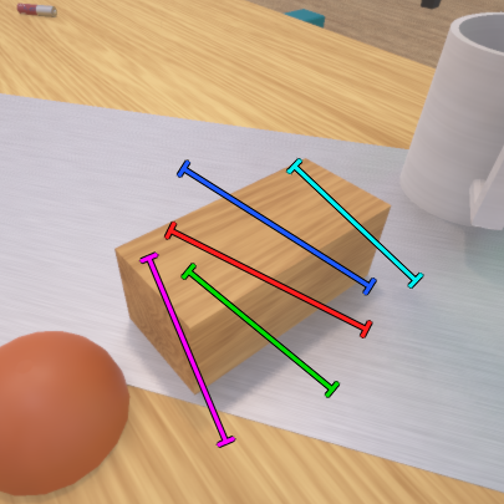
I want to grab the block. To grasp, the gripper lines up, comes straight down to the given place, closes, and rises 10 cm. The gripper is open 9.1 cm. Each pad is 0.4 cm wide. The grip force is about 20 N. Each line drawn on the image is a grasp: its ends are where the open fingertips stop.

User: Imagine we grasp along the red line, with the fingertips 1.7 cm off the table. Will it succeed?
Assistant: Yes.
